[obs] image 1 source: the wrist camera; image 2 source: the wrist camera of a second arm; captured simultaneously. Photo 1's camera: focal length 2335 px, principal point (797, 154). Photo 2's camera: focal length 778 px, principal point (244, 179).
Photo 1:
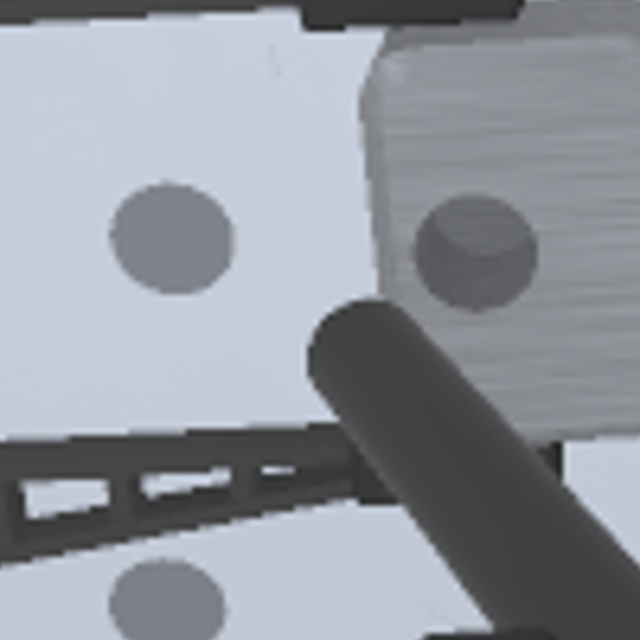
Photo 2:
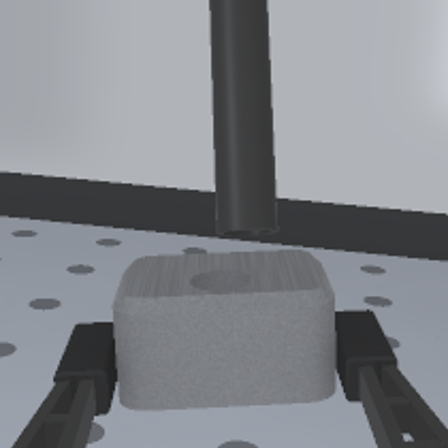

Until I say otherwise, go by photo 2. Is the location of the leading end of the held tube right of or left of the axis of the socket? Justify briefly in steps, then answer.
Tip at (247, 232), socket at (220, 280)
Gap along the axis ≈ 10.5 mm
Pushed straight in, it lands at (249, 297)
Its miss has a component of 27.9 px right
Scale that way ≈ 6.16 px/mm
Offset = 27.9 / 6.16 = 4.5 mm
Answer: right
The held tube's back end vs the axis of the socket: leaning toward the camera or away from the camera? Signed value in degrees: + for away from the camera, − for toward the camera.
22
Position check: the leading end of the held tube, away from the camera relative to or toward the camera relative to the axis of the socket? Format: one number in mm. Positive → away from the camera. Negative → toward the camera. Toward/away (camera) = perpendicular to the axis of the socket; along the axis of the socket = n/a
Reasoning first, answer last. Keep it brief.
Photo 2: tip at (247, 232), socket at (220, 280)
Photo 1: tip at (364, 354), socket at (475, 253)
Let g be the gap along the axis, d the offset away from photo 2's camera, and s the offset to the right in photo 2
s ≈ 4.5 mm
In photo 2 it looks 7.1 mm out along the axis: 0.94 g + 0.33 d - 0.01 s = 7.1
In photo 1 it looks -7.0 mm across the axis (right is positive): 0.96 d + 0.27 s = -7.0
Solving: g = 10.6 mm, d = -8.6 mm
Answer: -8.6
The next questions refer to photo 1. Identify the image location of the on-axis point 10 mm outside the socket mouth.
(467, 294)
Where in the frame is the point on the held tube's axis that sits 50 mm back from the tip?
(580, 614)
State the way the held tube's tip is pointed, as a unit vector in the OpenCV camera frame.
[-0.43, -0.25, 0.87]
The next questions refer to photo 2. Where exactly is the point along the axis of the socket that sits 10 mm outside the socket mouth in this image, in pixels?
(218, 222)
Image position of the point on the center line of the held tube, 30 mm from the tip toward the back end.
(240, 47)
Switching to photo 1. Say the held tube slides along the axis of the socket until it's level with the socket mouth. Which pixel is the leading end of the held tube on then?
(378, 309)
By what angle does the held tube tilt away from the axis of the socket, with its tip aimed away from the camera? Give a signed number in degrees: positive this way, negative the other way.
7
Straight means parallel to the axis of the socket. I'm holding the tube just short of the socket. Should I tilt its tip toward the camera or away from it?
Toward the camera.
